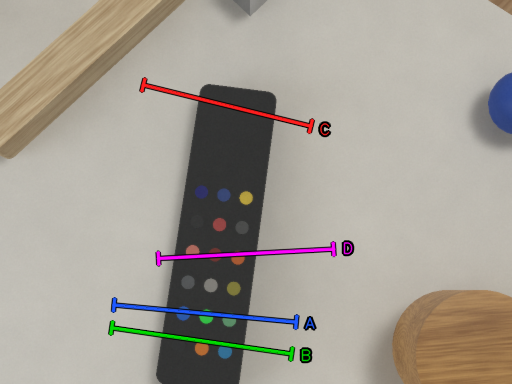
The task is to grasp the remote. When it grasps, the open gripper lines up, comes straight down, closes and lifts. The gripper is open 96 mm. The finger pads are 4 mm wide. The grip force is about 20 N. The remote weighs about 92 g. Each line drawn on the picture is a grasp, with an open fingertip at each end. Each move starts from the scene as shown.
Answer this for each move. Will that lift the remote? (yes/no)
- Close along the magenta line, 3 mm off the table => yes
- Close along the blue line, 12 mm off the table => yes
